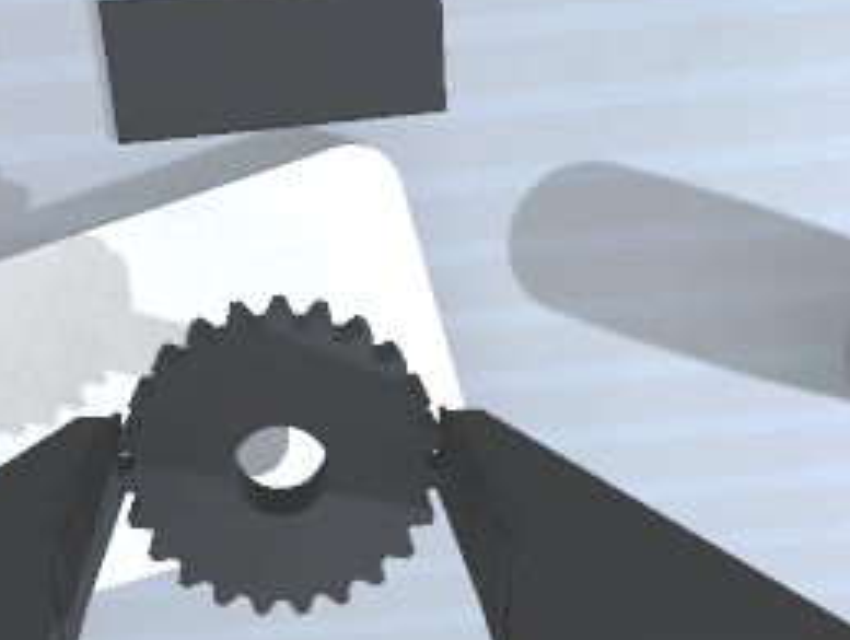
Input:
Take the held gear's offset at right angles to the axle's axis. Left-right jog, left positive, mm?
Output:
5 mm

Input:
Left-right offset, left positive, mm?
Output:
-5 mm

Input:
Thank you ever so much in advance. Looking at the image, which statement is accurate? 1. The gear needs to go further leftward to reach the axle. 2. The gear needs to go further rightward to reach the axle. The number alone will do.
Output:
1
